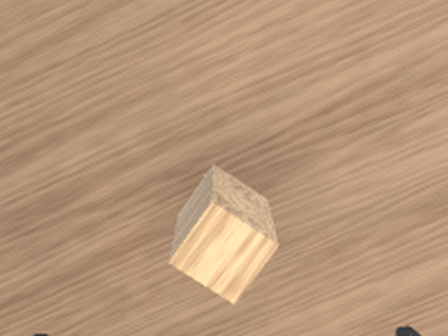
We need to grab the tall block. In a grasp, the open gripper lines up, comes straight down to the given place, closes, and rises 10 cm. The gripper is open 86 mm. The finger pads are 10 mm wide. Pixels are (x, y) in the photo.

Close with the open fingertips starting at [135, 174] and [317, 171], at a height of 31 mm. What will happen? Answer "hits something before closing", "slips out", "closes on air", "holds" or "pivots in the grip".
slips out
